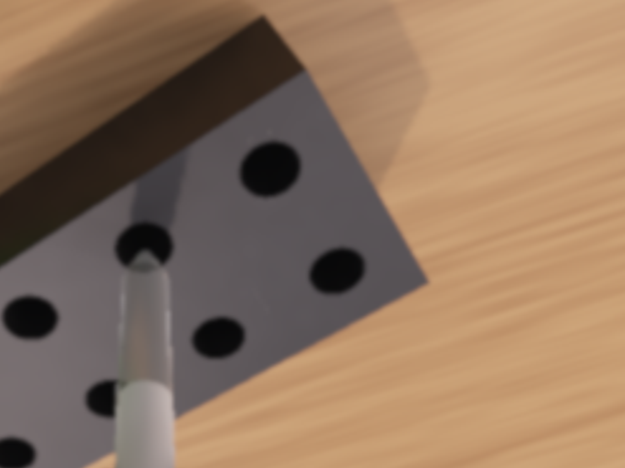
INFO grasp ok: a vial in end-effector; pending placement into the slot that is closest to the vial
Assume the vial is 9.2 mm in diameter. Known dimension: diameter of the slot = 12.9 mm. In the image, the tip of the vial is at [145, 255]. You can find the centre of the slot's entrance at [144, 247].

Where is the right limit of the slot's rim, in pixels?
[173, 243]
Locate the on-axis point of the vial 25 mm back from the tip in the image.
[145, 335]
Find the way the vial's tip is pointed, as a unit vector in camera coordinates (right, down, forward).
[0.01, -0.60, 0.80]
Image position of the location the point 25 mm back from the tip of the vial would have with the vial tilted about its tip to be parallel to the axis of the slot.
[155, 328]
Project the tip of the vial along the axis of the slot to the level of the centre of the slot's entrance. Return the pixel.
[144, 251]
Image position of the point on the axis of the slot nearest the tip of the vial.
[144, 252]
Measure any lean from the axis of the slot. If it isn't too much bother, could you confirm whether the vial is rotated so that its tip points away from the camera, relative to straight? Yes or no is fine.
No
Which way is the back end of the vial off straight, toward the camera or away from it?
Away from the camera, by 3°.
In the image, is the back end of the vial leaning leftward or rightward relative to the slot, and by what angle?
Leftward, 5°
